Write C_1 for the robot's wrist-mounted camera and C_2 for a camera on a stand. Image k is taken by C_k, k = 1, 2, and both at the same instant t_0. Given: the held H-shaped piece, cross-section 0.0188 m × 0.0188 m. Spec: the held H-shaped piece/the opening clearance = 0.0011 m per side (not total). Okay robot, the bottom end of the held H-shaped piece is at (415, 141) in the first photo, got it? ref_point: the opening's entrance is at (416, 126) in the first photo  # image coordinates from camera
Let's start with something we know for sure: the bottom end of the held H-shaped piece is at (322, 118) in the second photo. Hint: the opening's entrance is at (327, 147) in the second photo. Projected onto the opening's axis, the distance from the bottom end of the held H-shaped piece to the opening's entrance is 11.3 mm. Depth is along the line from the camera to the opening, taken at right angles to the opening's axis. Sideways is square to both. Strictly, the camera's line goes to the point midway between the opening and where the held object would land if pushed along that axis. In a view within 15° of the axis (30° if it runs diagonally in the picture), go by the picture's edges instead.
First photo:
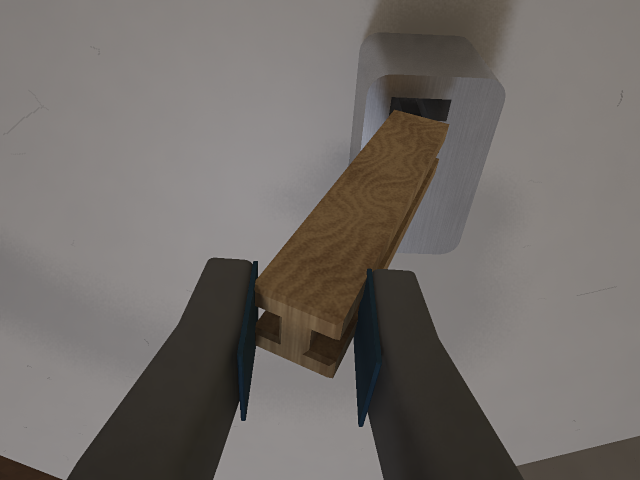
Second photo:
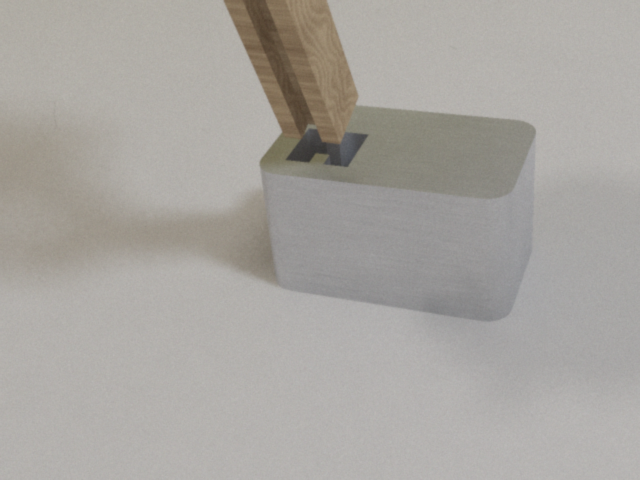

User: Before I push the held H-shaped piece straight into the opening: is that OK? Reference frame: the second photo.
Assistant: No. Swing the held H-shaped piece's back end 10° to the right and 22° away from the viewer, pivoting on its leading end. Turn it 2° anticlockwise, as seen from its back end. Shift the held H-shaped piece 2 mm away from the viewer. Then push it straight in.
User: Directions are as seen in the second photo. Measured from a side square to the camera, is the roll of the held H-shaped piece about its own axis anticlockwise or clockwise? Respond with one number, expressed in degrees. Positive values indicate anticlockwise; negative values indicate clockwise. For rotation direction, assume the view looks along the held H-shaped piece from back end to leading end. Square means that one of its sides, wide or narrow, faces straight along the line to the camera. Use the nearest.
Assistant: -36
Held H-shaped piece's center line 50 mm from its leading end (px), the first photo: (367, 218)
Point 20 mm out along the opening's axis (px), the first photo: (425, 154)
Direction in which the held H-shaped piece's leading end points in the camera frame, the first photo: [0.41, -0.57, 0.71]
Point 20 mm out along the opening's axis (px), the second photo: (322, 91)
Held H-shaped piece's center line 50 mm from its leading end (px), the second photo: (278, 5)
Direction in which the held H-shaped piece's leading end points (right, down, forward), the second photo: [0.24, 0.53, 0.81]
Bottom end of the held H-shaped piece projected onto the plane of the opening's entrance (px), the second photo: (325, 149)
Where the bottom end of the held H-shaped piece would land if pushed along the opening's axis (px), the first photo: (411, 125)
